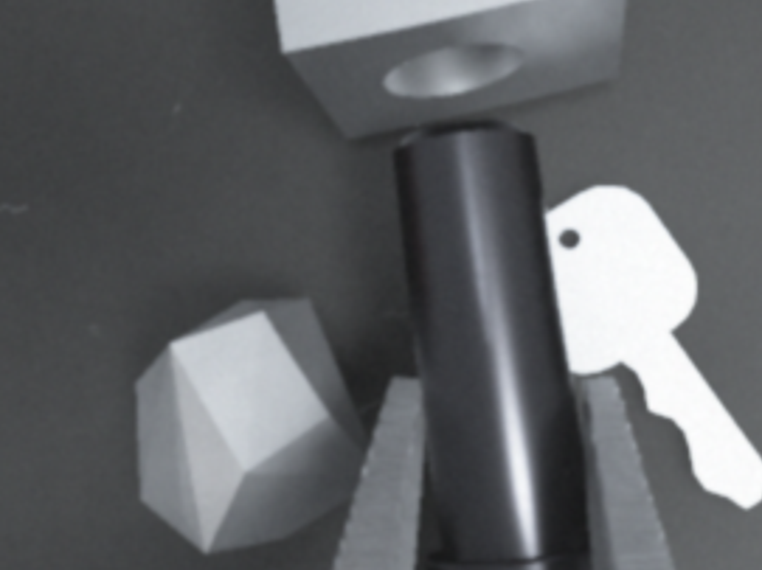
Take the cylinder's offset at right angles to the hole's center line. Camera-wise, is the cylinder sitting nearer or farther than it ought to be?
farther
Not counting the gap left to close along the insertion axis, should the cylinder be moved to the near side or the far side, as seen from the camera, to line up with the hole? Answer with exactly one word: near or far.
near
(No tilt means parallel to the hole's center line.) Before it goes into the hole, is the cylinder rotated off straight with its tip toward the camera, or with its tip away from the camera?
It's rotated with its tip toward the camera.
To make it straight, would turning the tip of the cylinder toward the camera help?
No
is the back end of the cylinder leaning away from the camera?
yes
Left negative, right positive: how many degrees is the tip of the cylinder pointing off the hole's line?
5.6°
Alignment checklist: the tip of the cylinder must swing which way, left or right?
left
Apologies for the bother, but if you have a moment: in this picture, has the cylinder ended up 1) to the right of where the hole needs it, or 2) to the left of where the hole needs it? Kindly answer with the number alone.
2
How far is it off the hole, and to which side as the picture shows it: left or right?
1 mm to the left
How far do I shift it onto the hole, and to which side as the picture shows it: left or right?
1 mm to the right
